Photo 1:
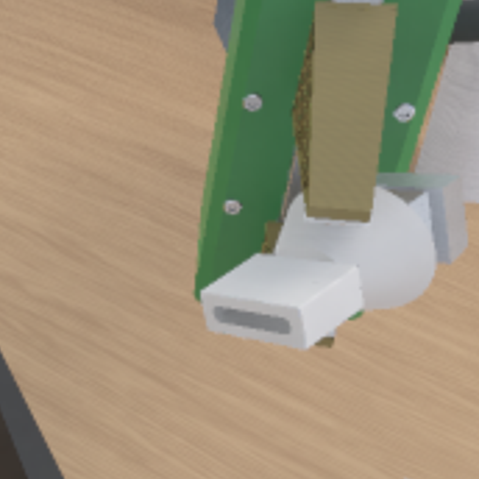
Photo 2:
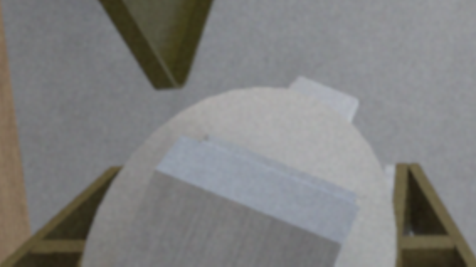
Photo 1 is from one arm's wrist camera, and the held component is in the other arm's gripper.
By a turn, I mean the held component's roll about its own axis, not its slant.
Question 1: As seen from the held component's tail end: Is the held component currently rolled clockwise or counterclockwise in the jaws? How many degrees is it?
22° clockwise
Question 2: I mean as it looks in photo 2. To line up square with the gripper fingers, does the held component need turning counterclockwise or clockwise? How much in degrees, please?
22° counterclockwise
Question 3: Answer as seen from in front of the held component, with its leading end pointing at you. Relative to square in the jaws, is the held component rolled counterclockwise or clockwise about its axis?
counterclockwise
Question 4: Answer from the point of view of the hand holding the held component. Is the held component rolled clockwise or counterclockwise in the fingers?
clockwise
